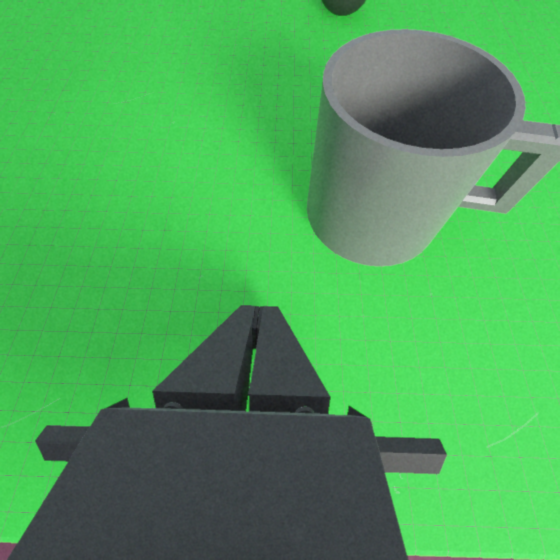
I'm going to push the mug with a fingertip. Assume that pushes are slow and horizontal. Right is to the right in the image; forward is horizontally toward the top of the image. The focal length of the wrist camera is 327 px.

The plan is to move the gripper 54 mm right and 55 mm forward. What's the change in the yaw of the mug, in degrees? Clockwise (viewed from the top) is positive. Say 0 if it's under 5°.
0

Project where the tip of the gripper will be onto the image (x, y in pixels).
(361, 222)

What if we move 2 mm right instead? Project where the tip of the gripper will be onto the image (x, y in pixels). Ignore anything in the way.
(263, 315)
